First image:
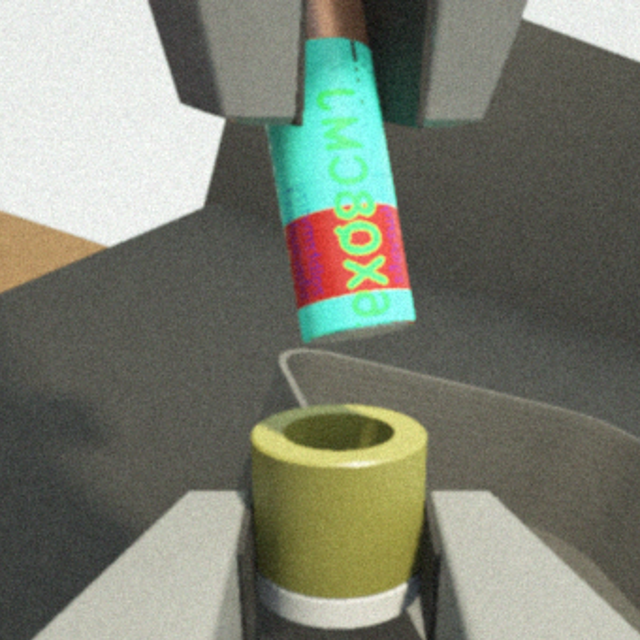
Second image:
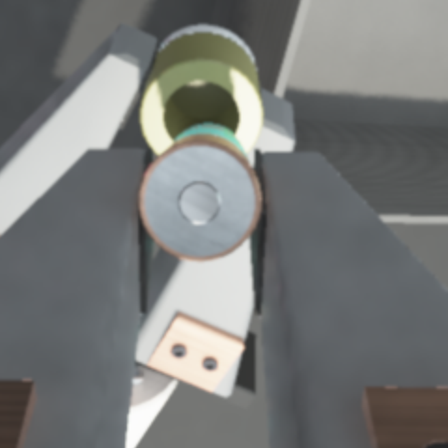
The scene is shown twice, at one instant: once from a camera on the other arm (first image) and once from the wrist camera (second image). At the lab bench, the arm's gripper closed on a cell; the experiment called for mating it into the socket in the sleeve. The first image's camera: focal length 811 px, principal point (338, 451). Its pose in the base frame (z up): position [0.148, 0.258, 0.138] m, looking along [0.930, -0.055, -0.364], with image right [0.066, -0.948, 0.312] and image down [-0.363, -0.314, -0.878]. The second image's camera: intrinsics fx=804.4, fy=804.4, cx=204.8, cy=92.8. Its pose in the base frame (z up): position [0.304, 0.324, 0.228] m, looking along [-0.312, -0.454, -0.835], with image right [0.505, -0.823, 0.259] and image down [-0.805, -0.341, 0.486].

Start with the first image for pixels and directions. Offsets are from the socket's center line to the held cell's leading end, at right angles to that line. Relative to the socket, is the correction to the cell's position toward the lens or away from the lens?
Away from the lens
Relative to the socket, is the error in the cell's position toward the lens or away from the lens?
Toward the lens
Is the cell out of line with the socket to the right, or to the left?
right
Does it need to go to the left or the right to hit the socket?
left
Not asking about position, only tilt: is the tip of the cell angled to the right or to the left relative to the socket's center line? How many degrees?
10° right
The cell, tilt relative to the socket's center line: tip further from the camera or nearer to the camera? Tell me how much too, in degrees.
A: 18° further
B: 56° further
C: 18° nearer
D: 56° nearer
C
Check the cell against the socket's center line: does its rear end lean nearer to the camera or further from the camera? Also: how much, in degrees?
18° further
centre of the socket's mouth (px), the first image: (338, 431)
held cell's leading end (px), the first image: (359, 334)
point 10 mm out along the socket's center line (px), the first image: (338, 359)
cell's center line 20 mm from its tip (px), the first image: (332, 175)
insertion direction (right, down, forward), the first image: [0.00, 0.93, 0.36]
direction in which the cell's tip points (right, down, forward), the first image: [0.17, 0.98, 0.05]
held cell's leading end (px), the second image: (207, 164)
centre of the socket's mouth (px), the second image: (201, 117)
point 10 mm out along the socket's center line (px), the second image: (200, 138)
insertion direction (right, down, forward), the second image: [0.01, -0.36, 0.93]
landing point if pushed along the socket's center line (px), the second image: (208, 133)
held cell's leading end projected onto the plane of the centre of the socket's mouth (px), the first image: (358, 437)
